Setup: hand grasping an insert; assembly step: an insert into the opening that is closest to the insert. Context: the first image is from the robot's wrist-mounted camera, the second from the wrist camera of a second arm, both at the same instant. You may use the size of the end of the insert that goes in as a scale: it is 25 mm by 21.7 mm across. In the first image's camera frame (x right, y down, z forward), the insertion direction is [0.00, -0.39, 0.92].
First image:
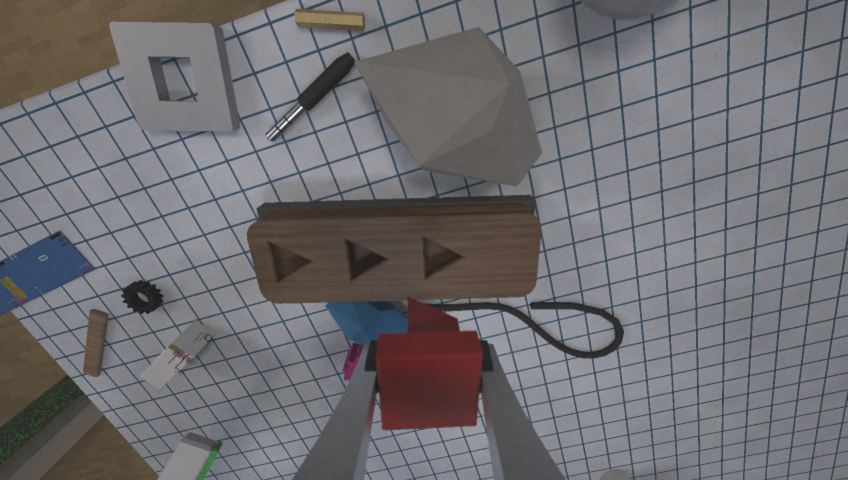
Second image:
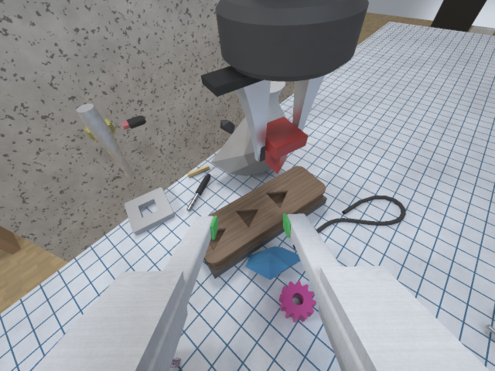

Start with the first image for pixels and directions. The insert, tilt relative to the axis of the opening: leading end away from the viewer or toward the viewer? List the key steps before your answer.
If it were straight, the insert would be seen about 35° from end-on
It's seen about 38° from end-on
Its back end leans 38 - 35 = 3° away from the viewer, so its leading end points toward the viewer
So: Toward
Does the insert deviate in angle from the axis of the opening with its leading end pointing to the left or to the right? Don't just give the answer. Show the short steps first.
Leading end at (424, 319)
30 mm back along its center line: (428, 371)
If it were straight, that would be at (423, 369)
The difference has a component of 4.4 px to the right
At about 2.78 px/mm, that's 4.4 / 2.78 = 1.6 mm
Its back end leans asin(1.6 / 30) = 3° that way, so its leading end points to the left
So: Left
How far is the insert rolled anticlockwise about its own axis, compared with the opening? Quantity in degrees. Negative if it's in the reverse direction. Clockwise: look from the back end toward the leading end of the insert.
-2
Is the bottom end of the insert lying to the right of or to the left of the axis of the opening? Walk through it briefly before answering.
Leading end at (424, 319), opening at (438, 258)
Gap along the axis ≈ 60.8 mm
Pushed straight in, it lands at (425, 258)
Its miss has a component of 12.3 px to the left
Scale that way ≈ 1.69 px/mm
Offset = 12.3 / 1.69 = 7.3 mm
So: Left
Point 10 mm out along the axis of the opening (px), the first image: (438, 266)
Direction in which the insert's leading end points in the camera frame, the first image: [-0.05, -0.42, 0.90]
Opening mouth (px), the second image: (277, 196)
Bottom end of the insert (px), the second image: (275, 164)
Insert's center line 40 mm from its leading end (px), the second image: (280, 131)
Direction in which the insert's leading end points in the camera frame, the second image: [-0.01, 0.63, 0.77]
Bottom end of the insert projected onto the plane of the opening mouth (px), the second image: (273, 199)
